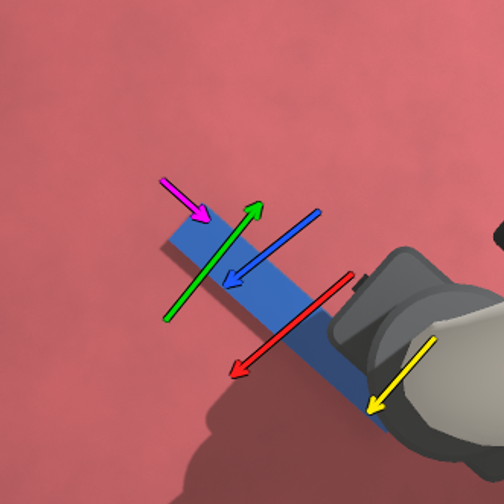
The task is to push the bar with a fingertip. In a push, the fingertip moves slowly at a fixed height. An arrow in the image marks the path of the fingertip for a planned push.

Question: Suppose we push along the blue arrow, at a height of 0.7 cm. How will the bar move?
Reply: It slides, and turns counterclockwise by about 25° (seen from above).
